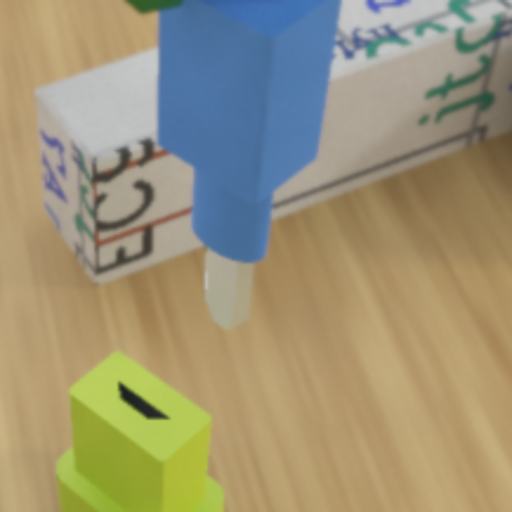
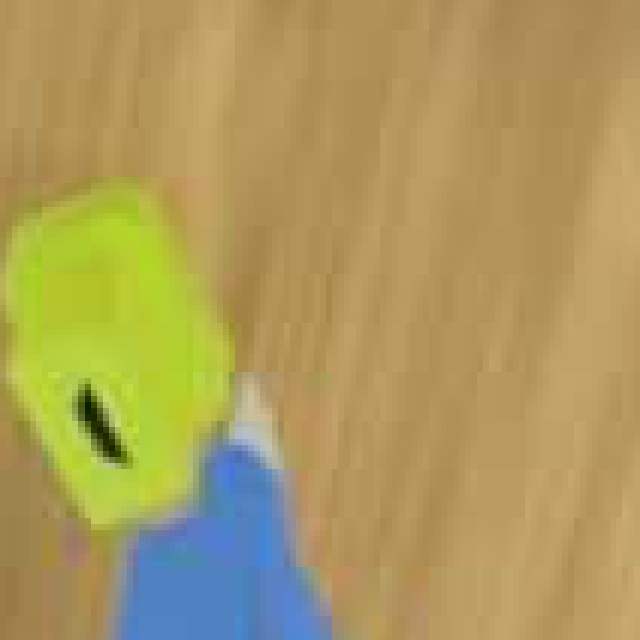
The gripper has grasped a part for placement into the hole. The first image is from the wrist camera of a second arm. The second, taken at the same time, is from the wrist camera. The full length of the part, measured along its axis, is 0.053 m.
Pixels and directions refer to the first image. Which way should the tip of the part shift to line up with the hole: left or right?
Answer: left
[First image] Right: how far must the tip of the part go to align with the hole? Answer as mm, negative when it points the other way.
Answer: -8
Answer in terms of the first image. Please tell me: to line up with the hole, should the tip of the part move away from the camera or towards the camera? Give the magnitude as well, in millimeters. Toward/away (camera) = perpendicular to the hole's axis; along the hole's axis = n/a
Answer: towards, 8 mm
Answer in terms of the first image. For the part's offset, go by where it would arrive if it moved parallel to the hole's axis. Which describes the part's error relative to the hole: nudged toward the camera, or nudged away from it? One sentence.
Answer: It's nudged away from the camera.
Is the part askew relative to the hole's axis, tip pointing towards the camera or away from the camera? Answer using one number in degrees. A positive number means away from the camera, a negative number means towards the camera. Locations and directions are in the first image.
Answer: 3
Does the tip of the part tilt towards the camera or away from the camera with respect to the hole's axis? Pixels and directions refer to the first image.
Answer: away
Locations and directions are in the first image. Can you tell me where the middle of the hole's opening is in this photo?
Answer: [138, 404]
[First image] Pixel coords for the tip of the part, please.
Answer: [221, 324]
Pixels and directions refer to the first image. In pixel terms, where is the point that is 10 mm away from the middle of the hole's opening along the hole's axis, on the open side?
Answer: [139, 336]
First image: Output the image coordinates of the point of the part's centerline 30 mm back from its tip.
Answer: [241, 80]
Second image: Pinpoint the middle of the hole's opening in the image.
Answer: [98, 428]
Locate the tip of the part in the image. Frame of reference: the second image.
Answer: [256, 398]
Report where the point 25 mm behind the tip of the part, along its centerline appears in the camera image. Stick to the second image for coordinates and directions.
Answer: [235, 617]
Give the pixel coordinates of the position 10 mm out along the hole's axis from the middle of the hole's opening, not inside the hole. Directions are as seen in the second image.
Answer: [85, 500]
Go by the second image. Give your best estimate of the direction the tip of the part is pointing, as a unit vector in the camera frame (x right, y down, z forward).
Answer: [0.06, -0.41, 0.91]
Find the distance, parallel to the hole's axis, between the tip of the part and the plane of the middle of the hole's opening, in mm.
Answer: 4 mm
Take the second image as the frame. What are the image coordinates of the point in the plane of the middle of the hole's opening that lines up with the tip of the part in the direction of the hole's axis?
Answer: [257, 374]
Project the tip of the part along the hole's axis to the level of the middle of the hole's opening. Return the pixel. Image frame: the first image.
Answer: [219, 347]
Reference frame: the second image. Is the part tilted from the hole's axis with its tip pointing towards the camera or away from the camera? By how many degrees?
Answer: towards, 2 deg
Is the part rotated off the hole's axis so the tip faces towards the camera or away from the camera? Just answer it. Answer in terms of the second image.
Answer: towards
